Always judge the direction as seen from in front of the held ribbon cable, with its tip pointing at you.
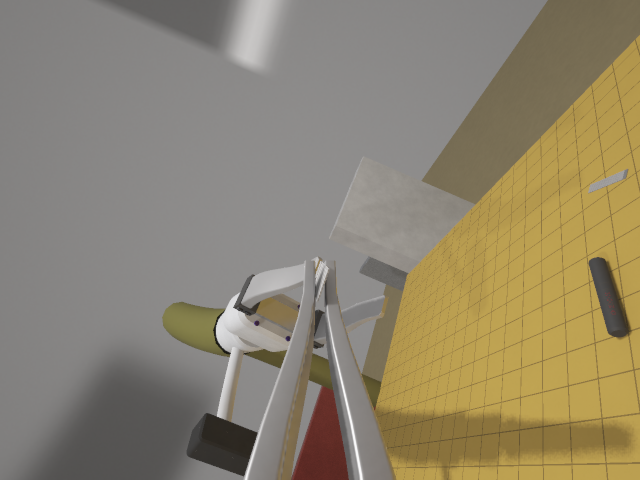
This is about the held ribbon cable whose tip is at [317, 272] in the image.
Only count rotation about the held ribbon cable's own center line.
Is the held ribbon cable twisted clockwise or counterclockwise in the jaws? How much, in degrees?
20° counterclockwise
